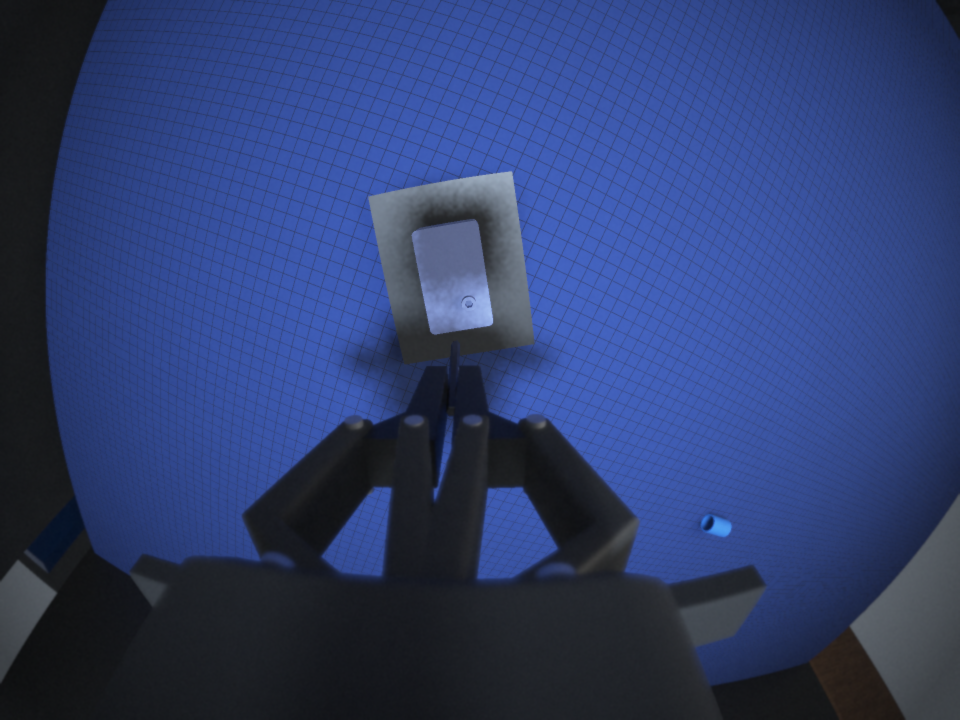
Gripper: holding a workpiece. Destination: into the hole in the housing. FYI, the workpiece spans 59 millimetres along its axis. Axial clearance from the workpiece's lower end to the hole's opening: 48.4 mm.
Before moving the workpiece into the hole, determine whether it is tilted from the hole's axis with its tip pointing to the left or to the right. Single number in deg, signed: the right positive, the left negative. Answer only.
0
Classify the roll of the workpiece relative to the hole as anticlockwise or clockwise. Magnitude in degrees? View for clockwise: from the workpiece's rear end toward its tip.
Can't tell exactly from this view: probably between 27° clockwise and 8° anticlockwise. I'd look again from closer, or from another side.
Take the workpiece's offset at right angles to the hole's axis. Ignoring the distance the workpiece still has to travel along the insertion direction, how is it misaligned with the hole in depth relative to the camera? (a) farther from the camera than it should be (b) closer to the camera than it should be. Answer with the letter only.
a
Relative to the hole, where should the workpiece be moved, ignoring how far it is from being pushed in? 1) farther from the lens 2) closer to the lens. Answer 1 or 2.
2
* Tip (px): [455, 344]
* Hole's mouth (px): [468, 304]
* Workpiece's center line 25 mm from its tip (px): [454, 367]
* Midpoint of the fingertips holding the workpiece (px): [453, 385]
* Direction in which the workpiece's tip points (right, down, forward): [-0.04, -0.38, 0.92]
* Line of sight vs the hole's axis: 15°
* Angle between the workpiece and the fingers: 2°
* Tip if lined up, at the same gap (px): [470, 332]
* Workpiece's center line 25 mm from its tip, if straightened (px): [454, 367]
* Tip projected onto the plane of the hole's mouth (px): [457, 313]
